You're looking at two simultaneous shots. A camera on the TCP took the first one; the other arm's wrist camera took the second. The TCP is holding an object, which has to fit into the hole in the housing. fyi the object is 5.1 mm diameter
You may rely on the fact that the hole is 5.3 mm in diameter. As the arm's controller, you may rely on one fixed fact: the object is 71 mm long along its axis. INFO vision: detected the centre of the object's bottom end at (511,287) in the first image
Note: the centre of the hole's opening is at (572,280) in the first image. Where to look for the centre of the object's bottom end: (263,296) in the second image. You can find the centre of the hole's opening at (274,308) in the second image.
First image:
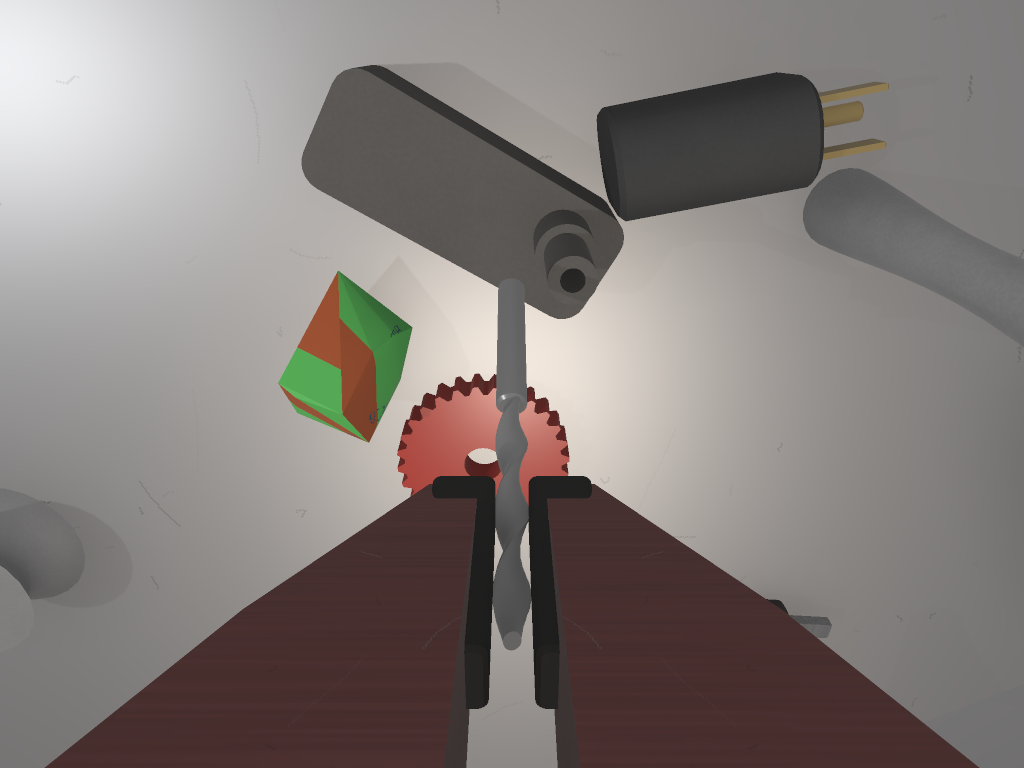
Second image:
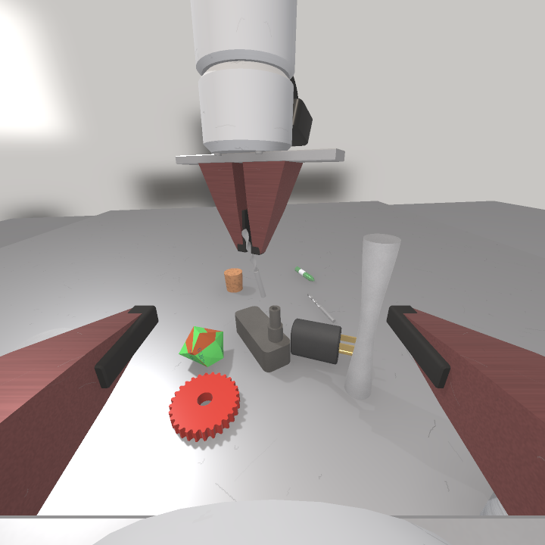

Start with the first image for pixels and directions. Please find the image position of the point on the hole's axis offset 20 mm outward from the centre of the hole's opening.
(581,314)
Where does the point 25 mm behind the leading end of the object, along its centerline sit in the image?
(511,376)
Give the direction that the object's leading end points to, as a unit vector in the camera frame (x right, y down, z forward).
[0.00, -0.70, 0.72]
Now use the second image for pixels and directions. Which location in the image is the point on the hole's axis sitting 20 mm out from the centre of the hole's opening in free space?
(274,289)
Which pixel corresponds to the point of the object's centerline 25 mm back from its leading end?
(257,276)
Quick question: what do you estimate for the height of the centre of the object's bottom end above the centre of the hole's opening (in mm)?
8.5
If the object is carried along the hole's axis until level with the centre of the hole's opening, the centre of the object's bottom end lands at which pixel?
(263,304)
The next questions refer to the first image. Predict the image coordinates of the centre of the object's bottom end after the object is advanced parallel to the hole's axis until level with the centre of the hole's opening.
(511,274)
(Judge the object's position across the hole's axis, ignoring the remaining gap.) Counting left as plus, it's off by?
12.4 mm
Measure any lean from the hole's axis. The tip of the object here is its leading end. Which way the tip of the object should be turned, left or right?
It should be turned to the left.
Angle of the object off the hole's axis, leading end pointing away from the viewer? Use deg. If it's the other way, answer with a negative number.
-18
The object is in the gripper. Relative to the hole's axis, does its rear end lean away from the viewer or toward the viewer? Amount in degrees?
18° away
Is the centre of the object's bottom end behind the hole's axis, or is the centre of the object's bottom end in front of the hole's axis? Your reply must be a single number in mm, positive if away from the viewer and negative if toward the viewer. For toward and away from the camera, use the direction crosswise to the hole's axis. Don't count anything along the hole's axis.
-3.2
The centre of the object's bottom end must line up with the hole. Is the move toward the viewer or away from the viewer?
away
